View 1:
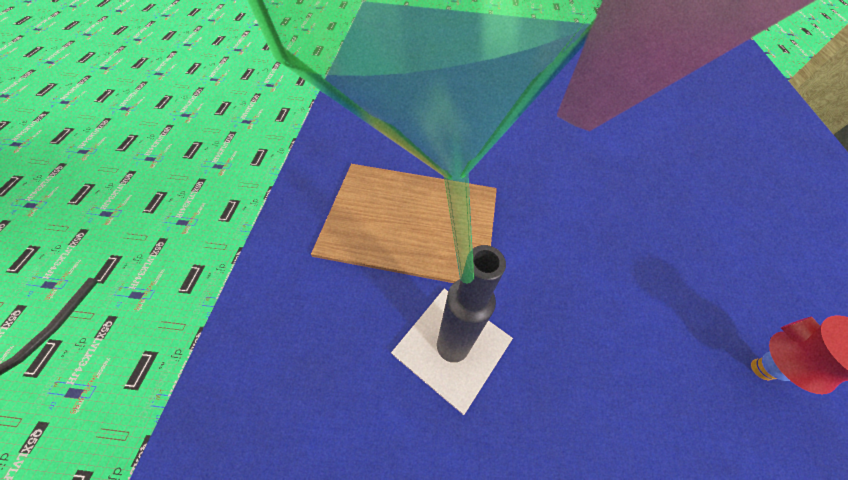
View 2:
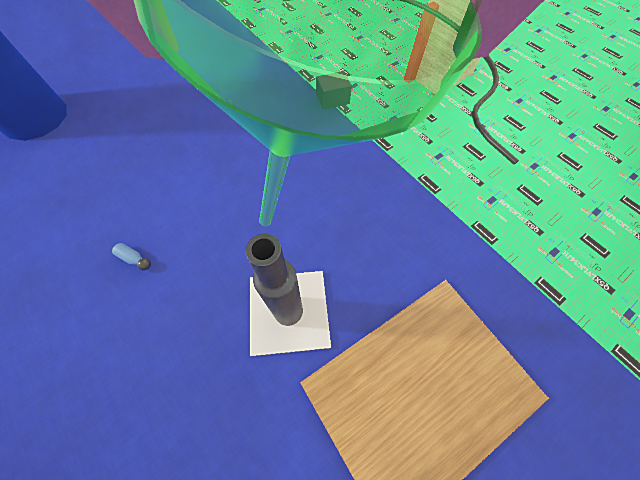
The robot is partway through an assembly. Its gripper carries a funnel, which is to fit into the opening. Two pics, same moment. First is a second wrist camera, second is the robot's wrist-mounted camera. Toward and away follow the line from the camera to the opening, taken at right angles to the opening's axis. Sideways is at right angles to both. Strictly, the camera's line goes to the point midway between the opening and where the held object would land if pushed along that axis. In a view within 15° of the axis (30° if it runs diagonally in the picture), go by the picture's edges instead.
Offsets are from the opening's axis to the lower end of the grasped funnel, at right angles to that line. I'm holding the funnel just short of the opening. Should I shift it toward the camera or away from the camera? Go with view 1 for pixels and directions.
I should shift it away from the camera.
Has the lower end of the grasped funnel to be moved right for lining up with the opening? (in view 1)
Yes
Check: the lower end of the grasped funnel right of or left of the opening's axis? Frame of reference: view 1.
Left
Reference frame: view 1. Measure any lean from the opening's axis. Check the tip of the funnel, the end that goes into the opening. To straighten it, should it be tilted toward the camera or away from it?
Away from it
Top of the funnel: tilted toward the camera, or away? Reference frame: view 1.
Away
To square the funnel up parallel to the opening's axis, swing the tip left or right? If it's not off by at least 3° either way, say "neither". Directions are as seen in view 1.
Left
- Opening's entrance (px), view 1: [486, 261]
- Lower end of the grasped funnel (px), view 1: [466, 277]
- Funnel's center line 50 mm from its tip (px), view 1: [454, 160]
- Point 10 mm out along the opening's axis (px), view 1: [491, 248]
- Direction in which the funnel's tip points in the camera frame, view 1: [0.14, 0.66, 0.74]
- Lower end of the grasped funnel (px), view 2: [265, 221]
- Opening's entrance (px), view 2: [263, 249]
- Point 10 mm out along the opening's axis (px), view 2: [259, 239]
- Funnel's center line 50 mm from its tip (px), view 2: [283, 139]
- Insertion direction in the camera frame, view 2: [0.00, 0.43, 0.90]
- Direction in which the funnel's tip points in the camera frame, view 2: [-0.25, 0.41, 0.87]
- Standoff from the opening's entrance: 2.9 mm
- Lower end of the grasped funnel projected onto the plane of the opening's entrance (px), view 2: [266, 224]
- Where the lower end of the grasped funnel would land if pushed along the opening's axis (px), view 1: [465, 280]
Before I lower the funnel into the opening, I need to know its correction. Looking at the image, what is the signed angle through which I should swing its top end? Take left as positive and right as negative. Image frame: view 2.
13.7°
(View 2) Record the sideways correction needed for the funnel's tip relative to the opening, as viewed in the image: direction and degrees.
Right, 13.7°
